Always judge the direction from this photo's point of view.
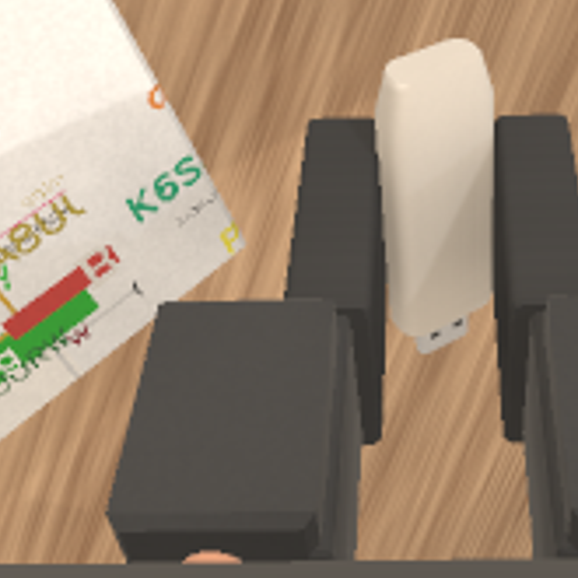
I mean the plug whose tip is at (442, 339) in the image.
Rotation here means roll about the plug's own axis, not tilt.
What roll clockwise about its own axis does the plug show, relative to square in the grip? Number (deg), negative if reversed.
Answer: -31
